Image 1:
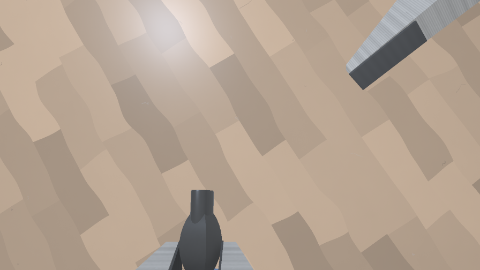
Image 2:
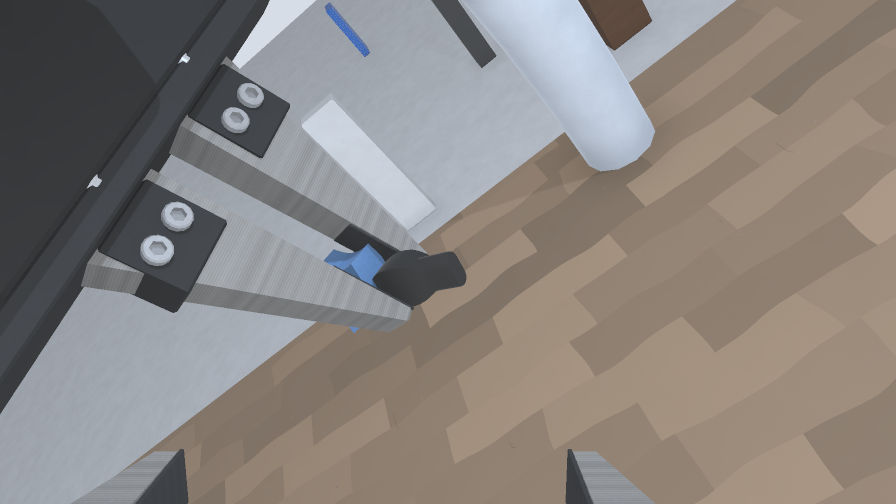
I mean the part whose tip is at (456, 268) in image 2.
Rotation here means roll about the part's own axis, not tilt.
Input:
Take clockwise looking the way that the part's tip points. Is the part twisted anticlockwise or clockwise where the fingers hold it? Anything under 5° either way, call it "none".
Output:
anticlockwise

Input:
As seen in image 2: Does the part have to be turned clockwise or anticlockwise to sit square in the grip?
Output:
anticlockwise

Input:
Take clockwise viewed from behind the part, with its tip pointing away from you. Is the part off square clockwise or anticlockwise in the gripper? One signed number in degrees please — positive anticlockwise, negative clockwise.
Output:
18

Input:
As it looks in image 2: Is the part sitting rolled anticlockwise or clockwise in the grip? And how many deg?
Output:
clockwise, 18°
